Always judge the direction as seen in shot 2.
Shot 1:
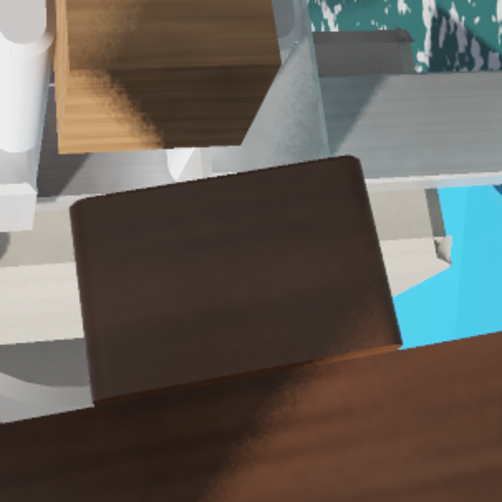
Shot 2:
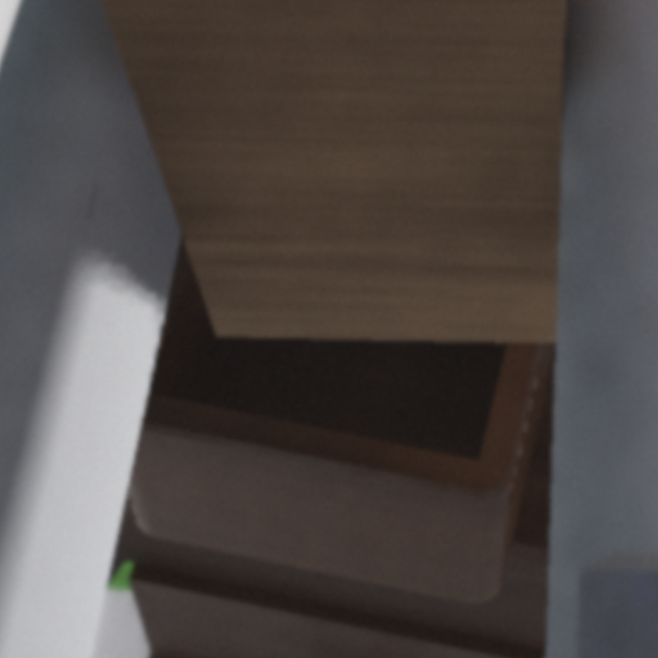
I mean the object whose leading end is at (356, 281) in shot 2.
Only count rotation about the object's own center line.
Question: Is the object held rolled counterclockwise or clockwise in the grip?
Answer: counterclockwise
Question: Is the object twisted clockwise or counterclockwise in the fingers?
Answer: counterclockwise
